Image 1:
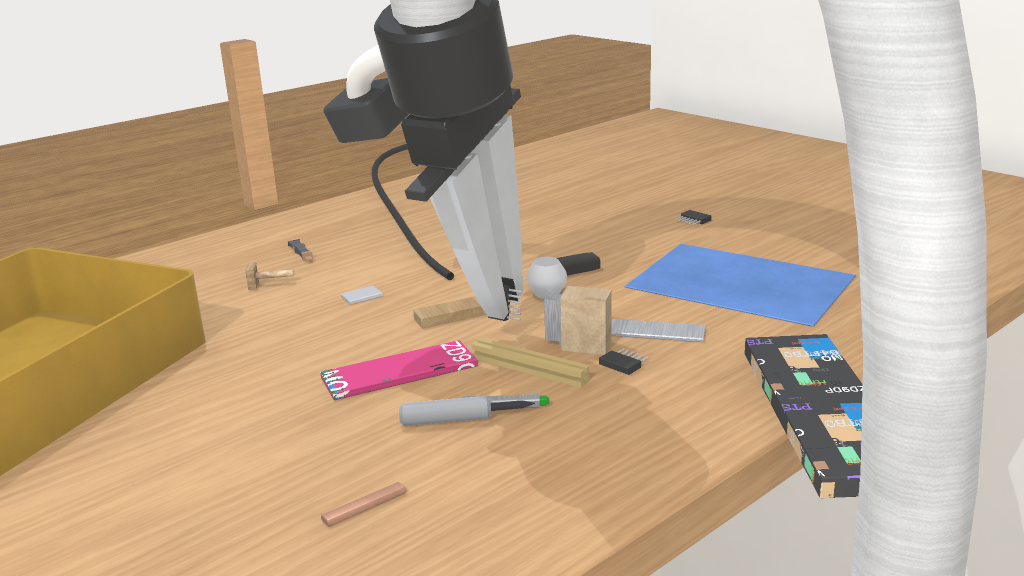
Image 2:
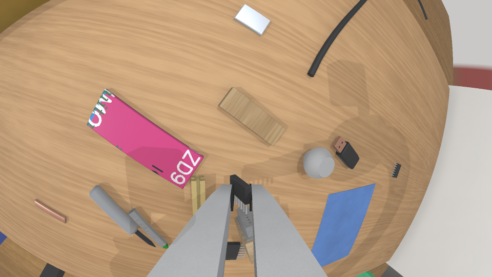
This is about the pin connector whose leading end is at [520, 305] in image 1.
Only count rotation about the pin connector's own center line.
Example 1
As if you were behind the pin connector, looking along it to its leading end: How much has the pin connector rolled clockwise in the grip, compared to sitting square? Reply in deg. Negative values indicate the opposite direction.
-30

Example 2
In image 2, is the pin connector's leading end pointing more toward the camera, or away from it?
Away

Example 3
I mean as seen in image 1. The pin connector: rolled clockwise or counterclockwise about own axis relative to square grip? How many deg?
Clockwise, 30°

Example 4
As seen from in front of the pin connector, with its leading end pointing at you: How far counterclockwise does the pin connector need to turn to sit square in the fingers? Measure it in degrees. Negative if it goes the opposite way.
+30
